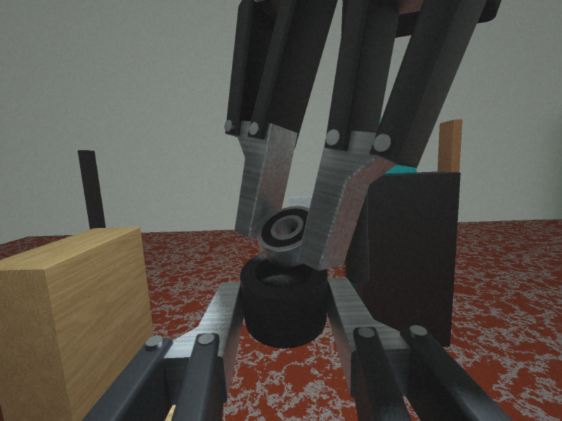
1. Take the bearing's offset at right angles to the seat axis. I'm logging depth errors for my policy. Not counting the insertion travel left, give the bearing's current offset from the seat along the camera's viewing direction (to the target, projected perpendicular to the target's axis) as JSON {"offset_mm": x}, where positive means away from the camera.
{"offset_mm": -2.9}
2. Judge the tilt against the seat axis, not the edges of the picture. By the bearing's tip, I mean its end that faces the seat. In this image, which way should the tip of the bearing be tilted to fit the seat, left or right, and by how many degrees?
Left, 17 degrees
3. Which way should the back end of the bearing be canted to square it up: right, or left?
It should be canted right.
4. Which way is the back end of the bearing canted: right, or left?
It's canted left.
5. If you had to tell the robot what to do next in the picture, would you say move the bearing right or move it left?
I'd say move it left.
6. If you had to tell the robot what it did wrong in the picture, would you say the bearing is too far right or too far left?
I'd say it's too far right.
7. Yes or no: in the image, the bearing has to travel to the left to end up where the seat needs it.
Yes
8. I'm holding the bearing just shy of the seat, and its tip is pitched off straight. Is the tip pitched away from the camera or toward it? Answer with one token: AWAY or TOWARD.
AWAY
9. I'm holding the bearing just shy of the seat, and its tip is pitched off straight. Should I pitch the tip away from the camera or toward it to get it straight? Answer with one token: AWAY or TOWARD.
TOWARD
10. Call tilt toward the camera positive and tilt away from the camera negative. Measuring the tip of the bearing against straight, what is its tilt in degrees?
-17°
